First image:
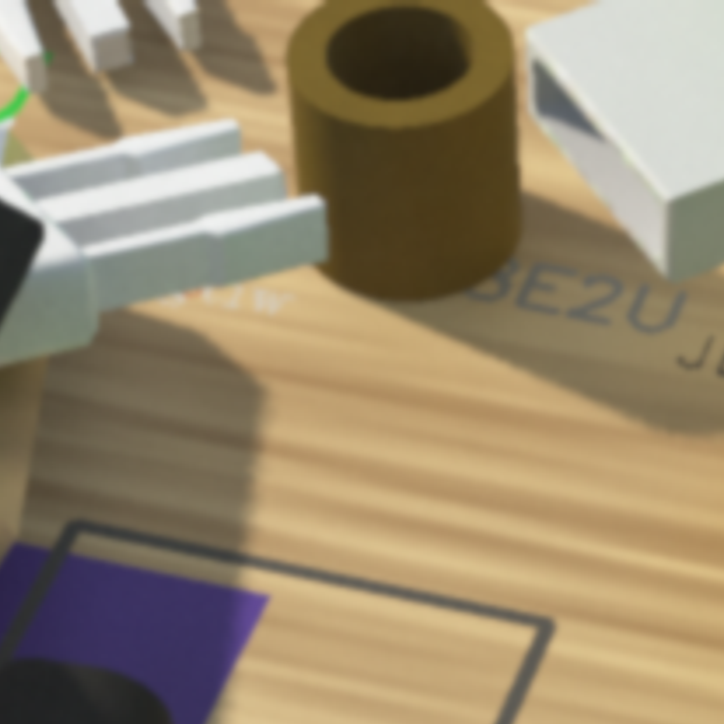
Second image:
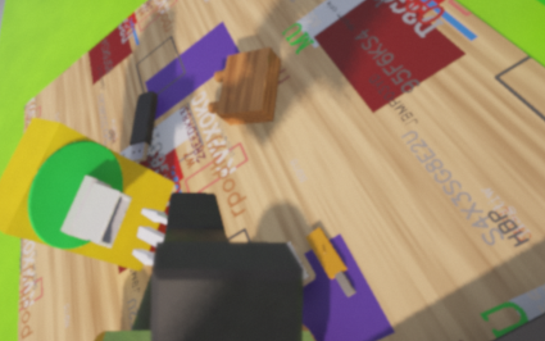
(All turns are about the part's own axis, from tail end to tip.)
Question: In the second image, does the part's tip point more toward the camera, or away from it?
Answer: away

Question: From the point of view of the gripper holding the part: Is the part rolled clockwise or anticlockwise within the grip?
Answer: clockwise
